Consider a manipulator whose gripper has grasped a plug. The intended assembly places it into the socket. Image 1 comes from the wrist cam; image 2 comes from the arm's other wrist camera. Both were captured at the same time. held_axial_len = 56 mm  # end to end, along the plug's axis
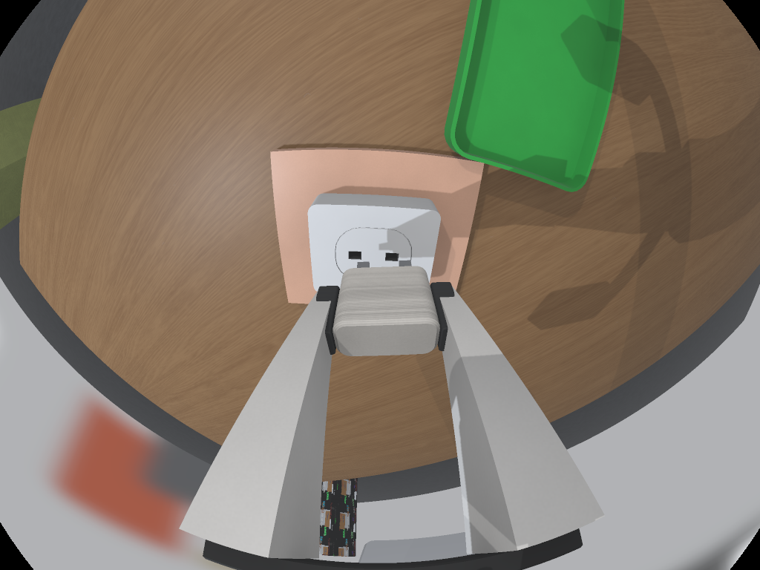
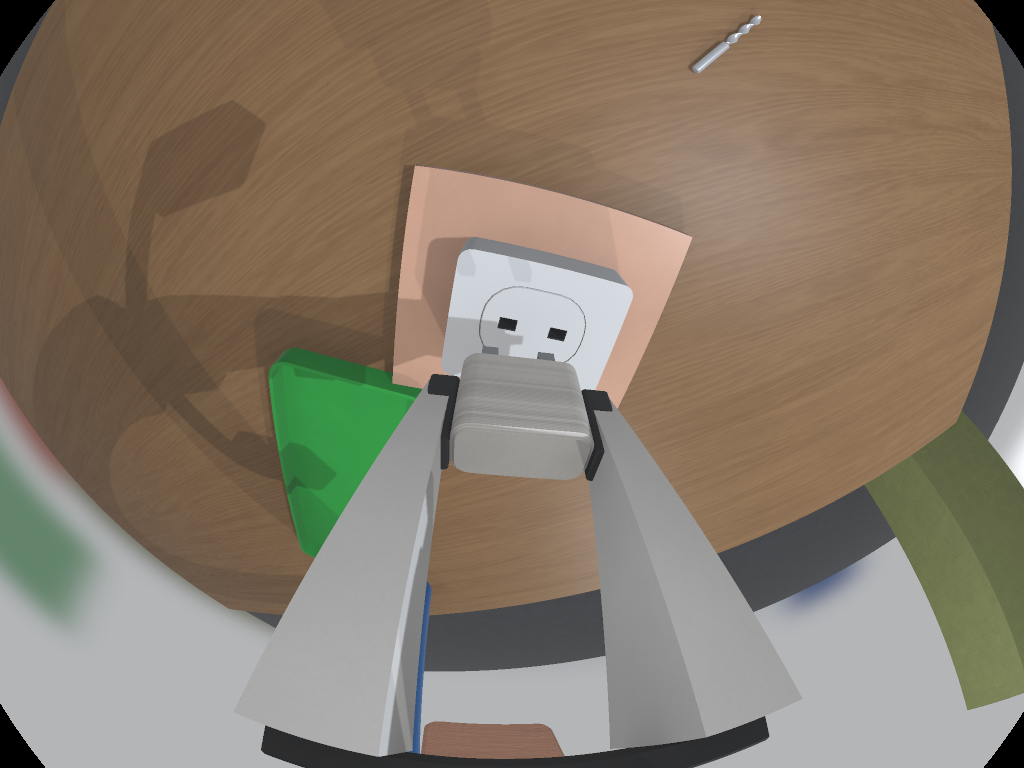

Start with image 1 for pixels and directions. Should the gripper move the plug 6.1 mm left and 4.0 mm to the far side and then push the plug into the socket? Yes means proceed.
No. Twist the plug 5° clockwise, as seen from its tail end. Then make that move, and slide it straight in.
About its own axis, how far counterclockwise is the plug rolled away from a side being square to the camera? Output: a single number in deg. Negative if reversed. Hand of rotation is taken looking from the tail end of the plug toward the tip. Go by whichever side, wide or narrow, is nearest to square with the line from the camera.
0
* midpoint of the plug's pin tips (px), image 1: (384, 263)
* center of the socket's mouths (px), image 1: (373, 256)
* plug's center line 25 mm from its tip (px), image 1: (385, 291)
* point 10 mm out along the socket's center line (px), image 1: (373, 264)
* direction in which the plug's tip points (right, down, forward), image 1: [-0.01, -0.59, 0.81]
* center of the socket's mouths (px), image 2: (532, 329)
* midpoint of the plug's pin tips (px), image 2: (517, 353)
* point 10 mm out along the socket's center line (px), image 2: (533, 340)
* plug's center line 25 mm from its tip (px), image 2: (519, 390)
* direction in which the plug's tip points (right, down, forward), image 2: [-0.01, -0.59, 0.81]
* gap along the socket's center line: 15.4 mm
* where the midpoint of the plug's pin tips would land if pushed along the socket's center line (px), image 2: (517, 335)
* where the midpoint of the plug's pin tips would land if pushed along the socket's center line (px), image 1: (383, 250)
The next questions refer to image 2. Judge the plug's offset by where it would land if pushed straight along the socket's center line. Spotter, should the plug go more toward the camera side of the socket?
Yes
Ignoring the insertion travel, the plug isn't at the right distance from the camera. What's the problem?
It's too far from the camera.
